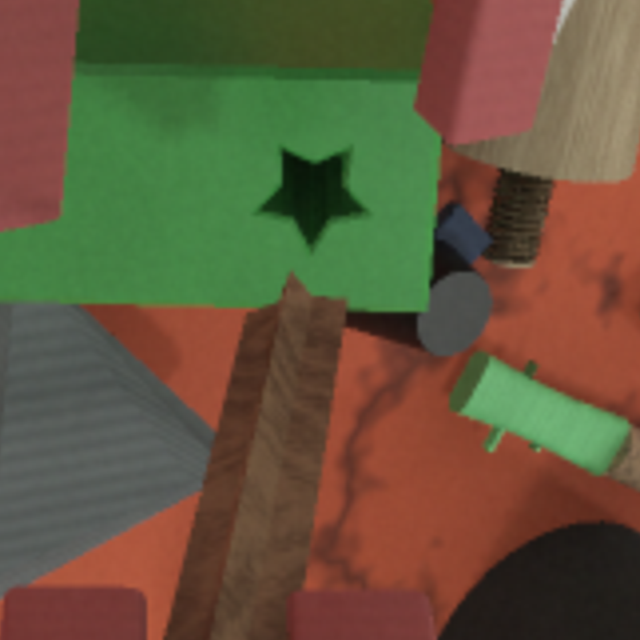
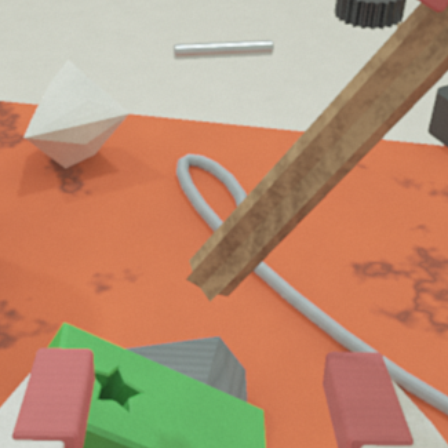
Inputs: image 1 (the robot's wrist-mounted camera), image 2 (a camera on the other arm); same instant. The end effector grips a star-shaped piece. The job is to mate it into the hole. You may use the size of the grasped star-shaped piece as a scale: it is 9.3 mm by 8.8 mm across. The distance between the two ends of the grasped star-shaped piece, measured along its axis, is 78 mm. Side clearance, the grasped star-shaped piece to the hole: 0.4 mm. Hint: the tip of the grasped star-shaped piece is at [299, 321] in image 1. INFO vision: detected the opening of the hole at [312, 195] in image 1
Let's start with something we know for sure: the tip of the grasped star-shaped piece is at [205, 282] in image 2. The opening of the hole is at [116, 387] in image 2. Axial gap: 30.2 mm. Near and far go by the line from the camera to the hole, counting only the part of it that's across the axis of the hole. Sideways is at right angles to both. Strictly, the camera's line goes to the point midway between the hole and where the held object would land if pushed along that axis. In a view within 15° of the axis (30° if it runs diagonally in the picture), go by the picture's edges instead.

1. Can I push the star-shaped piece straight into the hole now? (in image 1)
Not yet. Swing the star-shaped piece's rear end 5° right, pivoting on its leading end. Roll it 24° counterclockwise, as seen from its rear end. Shift the star-shaped piece 2 mm right and 1 mm towards the camera. Then guide it straight in.
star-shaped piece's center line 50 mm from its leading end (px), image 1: [245, 595]
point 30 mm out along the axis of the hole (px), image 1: [317, 310]
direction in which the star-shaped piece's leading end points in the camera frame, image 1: [0.14, -0.52, 0.84]
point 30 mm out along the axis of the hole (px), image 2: [197, 282]
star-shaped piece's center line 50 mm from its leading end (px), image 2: [420, 52]
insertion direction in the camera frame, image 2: [-0.50, 0.59, 0.63]
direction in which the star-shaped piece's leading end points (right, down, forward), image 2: [-0.57, 0.56, 0.60]
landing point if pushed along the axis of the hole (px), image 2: [123, 387]
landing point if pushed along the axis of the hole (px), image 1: [297, 204]
